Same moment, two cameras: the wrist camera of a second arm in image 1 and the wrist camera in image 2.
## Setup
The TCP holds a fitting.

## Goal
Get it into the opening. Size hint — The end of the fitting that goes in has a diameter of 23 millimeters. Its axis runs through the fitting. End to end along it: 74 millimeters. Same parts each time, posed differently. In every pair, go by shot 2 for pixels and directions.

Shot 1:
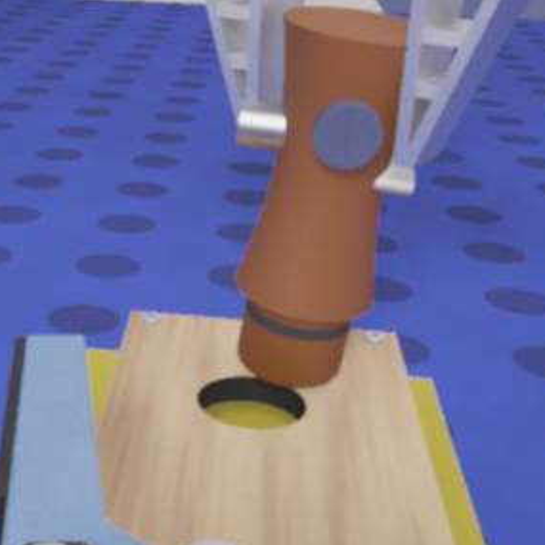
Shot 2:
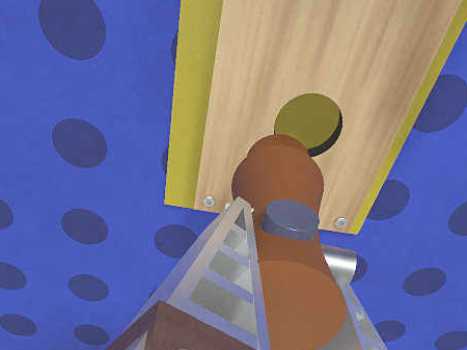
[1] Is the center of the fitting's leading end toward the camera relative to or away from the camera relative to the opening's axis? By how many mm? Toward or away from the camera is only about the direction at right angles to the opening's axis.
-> 9 mm away
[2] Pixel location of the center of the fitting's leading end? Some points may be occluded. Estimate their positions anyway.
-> (277, 164)
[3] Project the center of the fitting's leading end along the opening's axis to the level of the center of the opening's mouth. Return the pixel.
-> (276, 159)
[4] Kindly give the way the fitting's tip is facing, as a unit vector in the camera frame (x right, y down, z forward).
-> [0.09, -0.62, 0.78]
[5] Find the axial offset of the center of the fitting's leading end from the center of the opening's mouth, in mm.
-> 3

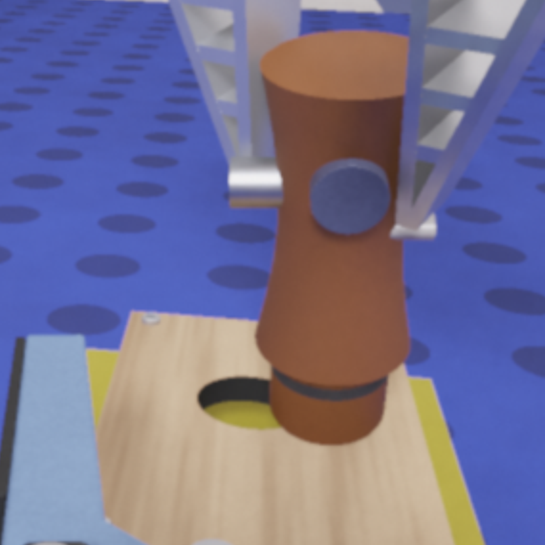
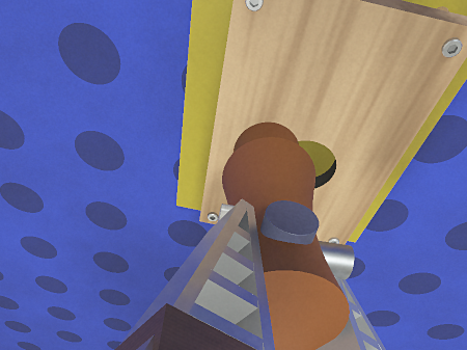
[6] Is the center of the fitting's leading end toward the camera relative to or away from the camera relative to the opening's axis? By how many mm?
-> 8 mm toward
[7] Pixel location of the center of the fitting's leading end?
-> (266, 152)
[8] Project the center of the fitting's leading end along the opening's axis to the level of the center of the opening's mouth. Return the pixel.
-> (266, 147)
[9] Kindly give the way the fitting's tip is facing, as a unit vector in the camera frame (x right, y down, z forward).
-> [0.02, -0.69, 0.73]
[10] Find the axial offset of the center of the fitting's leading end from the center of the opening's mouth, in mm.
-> 2

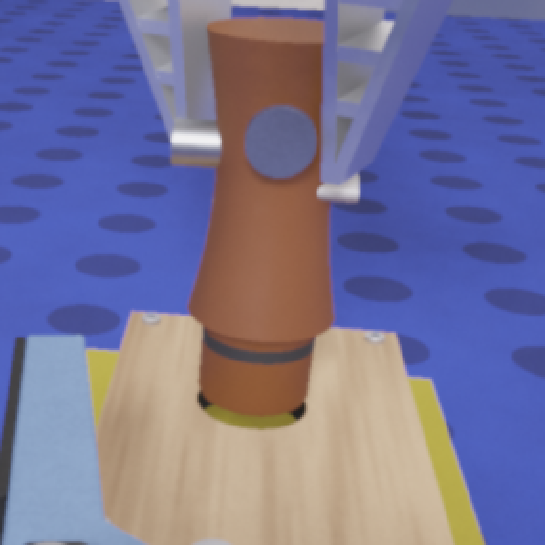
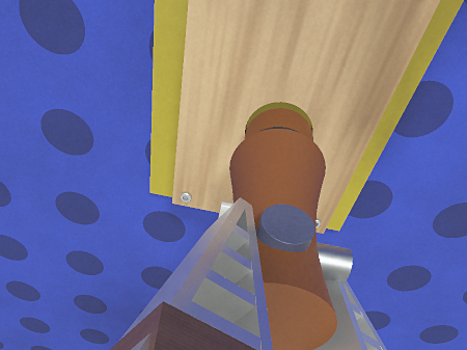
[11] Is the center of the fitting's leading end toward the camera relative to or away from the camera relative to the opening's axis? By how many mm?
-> 0 mm
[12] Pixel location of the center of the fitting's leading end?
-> (278, 138)
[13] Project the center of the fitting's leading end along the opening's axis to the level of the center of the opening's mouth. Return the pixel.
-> (278, 133)
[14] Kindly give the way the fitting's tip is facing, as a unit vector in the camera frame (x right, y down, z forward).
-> [0.11, -0.75, 0.65]
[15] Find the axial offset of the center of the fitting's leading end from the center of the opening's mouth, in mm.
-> 3

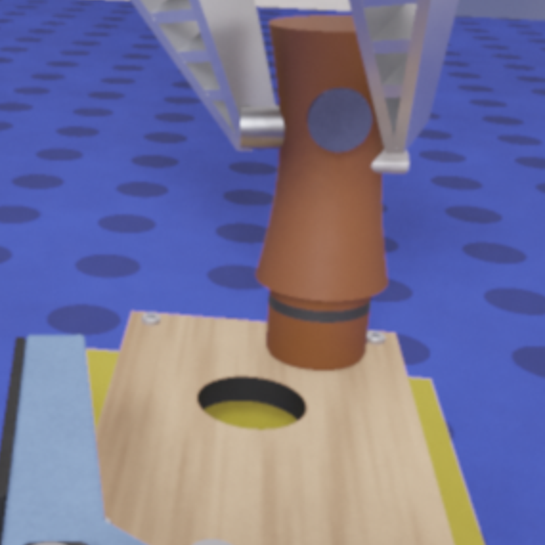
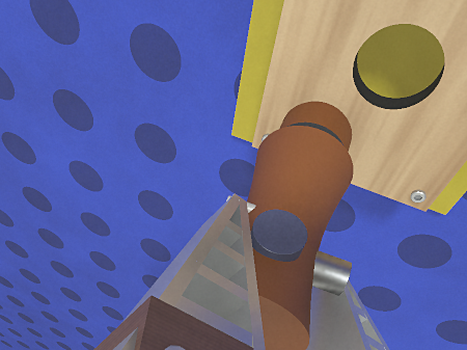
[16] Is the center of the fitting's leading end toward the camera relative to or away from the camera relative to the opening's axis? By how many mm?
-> 26 mm away
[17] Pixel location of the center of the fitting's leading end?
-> (316, 131)
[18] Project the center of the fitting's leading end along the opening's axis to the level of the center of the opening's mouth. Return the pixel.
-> (317, 130)
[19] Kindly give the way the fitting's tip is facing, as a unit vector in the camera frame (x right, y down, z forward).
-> [0.34, -0.77, 0.54]
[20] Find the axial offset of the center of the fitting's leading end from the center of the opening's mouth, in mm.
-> 1

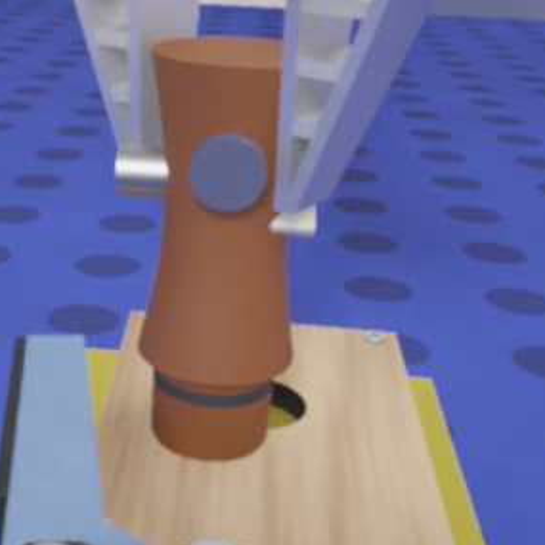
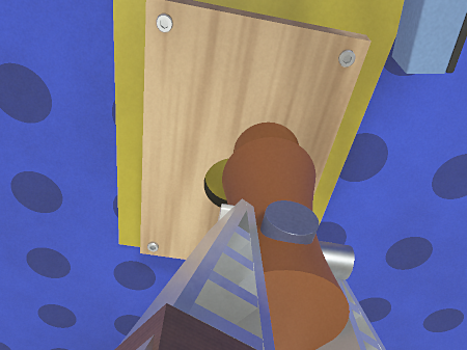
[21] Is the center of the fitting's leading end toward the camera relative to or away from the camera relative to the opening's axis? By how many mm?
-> 14 mm toward
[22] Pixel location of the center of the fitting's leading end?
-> (266, 152)
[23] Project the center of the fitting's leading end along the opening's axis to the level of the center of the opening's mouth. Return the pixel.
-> (266, 150)
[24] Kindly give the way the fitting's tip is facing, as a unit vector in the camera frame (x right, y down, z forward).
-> [0.02, -0.69, 0.73]
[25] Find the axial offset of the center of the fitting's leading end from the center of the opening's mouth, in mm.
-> 1
